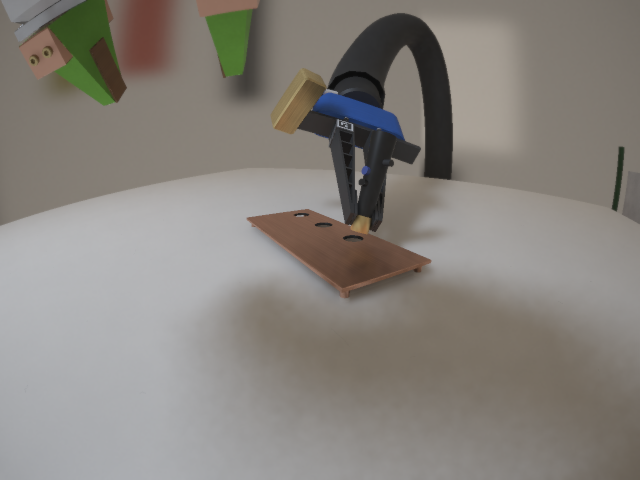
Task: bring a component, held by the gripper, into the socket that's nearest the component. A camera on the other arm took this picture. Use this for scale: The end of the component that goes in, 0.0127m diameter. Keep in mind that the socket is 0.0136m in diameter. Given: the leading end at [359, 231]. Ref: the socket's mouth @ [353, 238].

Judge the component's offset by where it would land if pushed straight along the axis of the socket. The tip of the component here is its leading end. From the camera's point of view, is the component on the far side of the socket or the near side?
The near side

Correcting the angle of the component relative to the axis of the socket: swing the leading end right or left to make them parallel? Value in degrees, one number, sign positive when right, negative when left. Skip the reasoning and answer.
14

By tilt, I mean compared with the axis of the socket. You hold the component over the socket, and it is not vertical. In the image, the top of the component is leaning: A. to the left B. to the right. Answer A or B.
B

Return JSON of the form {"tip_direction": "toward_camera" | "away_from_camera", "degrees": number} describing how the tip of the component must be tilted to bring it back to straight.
{"tip_direction": "away_from_camera", "degrees": 13}

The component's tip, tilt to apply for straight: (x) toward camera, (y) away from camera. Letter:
y

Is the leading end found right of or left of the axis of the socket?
right

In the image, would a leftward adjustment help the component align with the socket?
Yes

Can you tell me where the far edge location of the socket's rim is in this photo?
[353, 235]

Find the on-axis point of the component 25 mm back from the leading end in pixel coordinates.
[368, 196]

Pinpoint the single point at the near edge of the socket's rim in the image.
[352, 241]

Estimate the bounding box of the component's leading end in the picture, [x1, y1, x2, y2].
[350, 229, 367, 234]

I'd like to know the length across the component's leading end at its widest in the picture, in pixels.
18

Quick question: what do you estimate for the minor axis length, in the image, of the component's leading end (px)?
1

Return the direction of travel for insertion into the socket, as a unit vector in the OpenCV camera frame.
[0.01, 0.95, 0.32]

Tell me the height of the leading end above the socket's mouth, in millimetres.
6

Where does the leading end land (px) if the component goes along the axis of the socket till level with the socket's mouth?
[358, 240]
